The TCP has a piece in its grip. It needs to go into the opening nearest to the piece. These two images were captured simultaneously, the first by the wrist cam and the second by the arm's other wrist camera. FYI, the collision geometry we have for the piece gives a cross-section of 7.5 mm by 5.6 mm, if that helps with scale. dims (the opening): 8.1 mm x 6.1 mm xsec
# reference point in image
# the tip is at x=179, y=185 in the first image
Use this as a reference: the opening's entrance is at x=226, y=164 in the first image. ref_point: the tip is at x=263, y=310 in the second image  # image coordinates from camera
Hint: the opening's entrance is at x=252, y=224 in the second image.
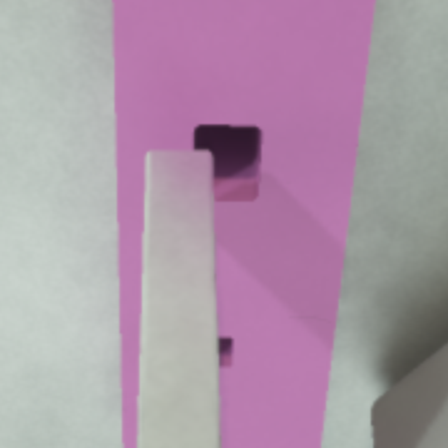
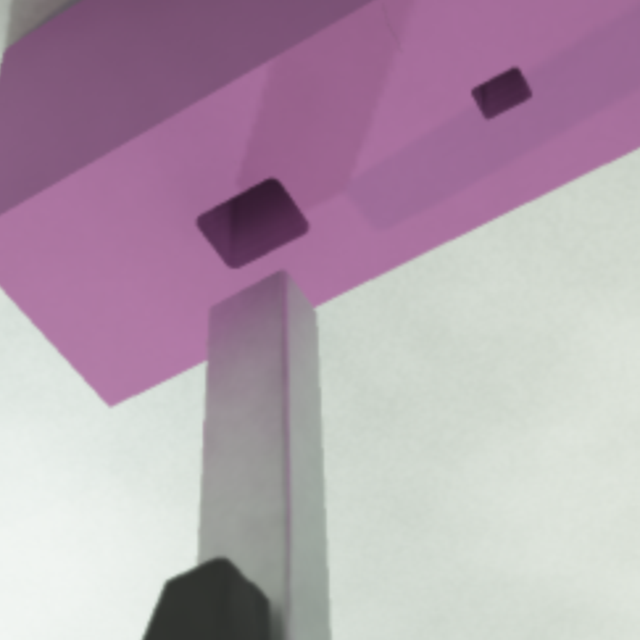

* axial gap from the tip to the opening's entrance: 5.9 mm
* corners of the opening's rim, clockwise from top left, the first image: x=193, y=124, x=263, y=126, x=258, y=202, x=191, y=200
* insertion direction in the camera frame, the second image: [0.00, -0.73, 0.68]
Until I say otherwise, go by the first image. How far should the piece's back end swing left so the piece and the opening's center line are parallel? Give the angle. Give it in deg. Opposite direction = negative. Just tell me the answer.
2
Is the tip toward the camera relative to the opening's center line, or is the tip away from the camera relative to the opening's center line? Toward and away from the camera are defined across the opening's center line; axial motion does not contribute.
toward
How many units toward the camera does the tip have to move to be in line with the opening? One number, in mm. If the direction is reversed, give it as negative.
-1.5
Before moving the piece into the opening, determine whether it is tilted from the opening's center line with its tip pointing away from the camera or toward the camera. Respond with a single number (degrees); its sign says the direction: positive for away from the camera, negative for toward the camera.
-1
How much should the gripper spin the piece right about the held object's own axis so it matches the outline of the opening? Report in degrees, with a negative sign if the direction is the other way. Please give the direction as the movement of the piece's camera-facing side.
1
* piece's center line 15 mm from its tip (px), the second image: x=262, y=427
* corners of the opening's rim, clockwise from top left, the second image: x=191, y=219, x=275, y=174, x=313, y=229, x=231, y=272
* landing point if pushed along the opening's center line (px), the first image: x=181, y=148
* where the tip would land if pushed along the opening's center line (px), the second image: x=263, y=268
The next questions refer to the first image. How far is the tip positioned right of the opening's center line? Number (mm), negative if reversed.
-4.1
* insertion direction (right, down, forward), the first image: [0.03, -0.70, 0.72]
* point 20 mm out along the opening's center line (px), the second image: x=252, y=380
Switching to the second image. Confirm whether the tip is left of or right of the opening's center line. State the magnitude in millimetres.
right, 0.9 mm
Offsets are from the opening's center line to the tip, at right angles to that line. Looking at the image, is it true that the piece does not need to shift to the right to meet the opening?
Yes
